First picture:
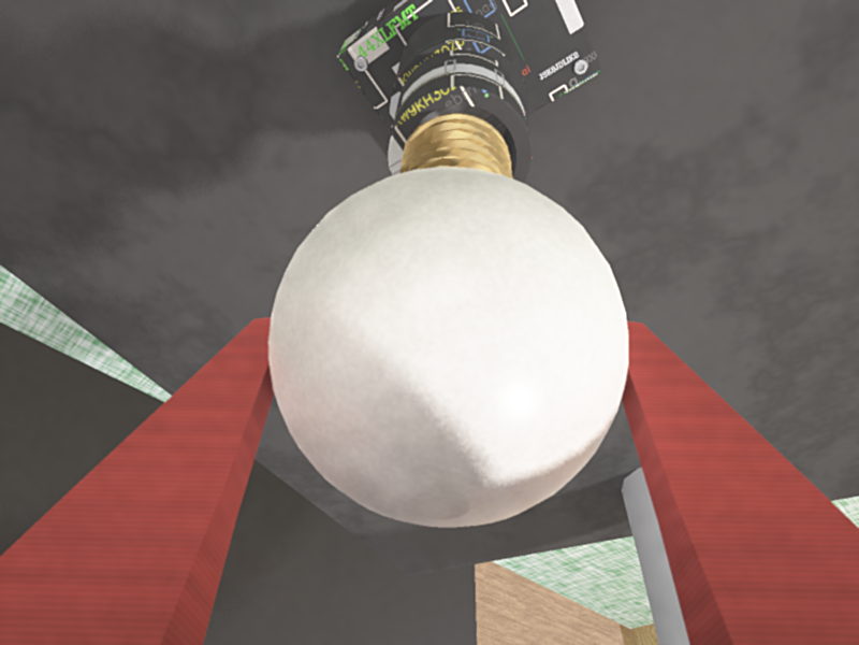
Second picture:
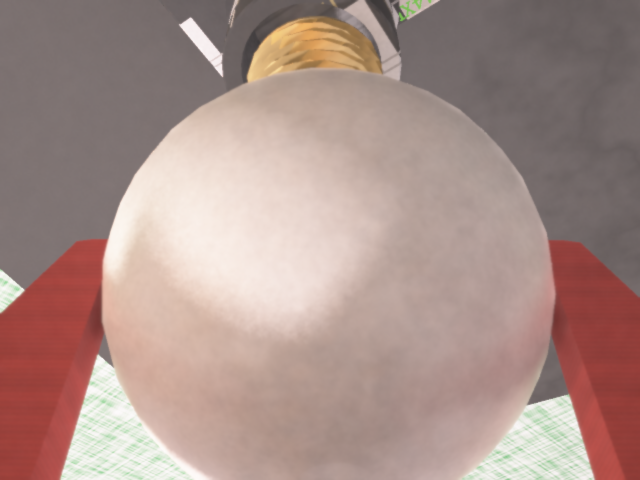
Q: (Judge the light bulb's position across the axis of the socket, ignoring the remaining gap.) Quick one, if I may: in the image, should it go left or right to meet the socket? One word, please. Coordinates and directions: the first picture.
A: right

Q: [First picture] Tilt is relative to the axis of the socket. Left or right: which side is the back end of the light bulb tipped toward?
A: Left

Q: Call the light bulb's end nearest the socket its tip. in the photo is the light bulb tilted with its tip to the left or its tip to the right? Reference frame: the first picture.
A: right

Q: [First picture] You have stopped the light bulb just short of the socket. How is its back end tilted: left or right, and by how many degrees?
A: Left, 2°

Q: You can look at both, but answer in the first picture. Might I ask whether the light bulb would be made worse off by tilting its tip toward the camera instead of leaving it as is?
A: Yes
